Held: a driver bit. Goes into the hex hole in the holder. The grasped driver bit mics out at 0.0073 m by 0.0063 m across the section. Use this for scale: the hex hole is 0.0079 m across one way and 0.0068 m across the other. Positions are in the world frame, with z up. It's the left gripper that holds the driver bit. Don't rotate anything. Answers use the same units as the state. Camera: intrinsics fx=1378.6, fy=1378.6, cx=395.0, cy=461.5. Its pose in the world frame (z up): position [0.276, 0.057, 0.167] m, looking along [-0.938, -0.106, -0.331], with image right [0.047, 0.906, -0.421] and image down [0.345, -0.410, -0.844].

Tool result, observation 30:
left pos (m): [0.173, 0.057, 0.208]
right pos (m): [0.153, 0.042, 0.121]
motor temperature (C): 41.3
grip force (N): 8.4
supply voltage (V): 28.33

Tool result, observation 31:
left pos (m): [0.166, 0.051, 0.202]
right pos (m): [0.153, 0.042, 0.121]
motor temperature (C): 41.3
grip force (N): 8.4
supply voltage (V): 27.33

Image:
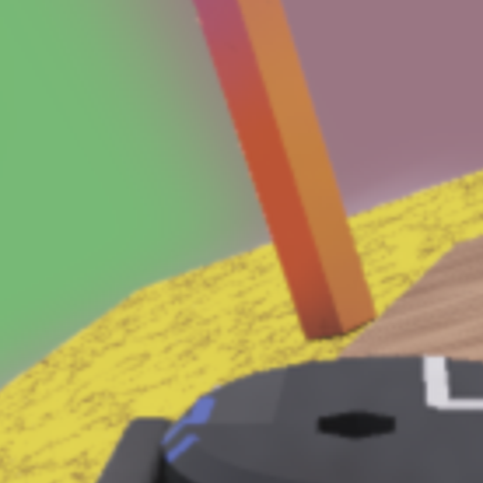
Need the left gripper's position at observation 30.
[0.173, 0.057, 0.208]
